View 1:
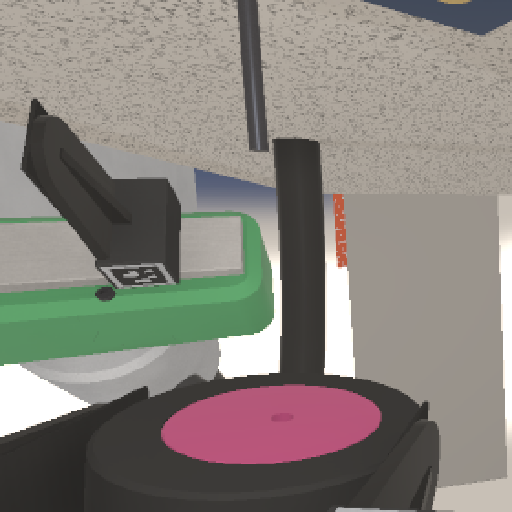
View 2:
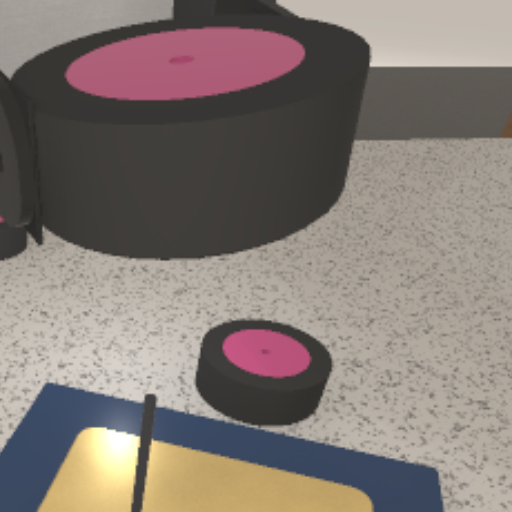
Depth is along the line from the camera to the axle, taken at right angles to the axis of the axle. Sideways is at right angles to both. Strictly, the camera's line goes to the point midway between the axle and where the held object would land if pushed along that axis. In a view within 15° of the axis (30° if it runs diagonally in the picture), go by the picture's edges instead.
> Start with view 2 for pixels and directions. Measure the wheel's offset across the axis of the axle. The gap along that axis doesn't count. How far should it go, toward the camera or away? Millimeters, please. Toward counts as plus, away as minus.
-3.6 mm

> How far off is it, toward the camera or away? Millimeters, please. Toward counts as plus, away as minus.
+3.6 mm

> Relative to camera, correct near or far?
Far

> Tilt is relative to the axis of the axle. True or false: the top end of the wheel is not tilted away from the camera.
True

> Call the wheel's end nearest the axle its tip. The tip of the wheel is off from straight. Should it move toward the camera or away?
toward

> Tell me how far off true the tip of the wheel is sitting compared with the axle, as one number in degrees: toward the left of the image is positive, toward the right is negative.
-7°
